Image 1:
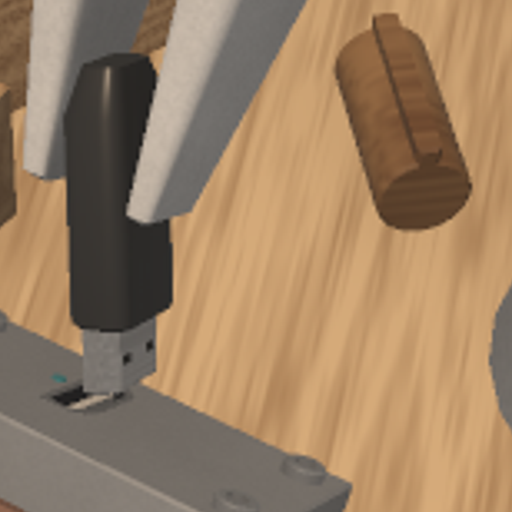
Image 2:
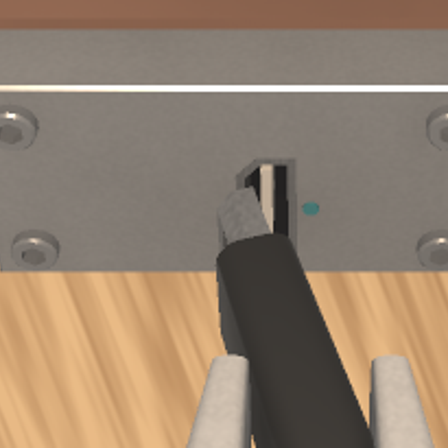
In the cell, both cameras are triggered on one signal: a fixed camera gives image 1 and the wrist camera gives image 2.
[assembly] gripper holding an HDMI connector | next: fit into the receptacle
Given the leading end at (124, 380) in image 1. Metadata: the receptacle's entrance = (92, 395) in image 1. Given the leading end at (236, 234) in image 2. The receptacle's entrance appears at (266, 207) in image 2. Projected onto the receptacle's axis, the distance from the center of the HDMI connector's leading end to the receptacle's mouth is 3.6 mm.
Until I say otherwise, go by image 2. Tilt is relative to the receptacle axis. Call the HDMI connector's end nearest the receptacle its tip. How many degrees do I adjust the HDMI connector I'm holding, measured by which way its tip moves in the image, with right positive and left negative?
16°
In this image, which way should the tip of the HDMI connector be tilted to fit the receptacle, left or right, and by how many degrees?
Right, 16 degrees
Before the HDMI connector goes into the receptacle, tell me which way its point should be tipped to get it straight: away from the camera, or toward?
Toward
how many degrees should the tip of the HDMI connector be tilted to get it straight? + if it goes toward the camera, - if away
+8°
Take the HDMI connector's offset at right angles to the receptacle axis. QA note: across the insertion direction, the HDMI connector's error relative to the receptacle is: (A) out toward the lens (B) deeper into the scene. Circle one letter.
B
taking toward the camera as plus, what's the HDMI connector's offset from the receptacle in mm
-1 mm
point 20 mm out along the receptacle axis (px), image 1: (134, 258)
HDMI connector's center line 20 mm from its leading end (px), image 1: (120, 234)
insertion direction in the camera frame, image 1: [-0.27, 0.87, 0.41]
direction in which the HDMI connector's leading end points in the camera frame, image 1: [0.04, 0.93, 0.38]
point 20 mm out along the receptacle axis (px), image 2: (261, 346)
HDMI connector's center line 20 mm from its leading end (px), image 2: (281, 359)
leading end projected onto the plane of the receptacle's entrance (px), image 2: (238, 211)
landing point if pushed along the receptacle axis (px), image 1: (116, 405)
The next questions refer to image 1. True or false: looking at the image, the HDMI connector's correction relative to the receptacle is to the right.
False
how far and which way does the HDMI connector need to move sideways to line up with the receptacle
4 mm left
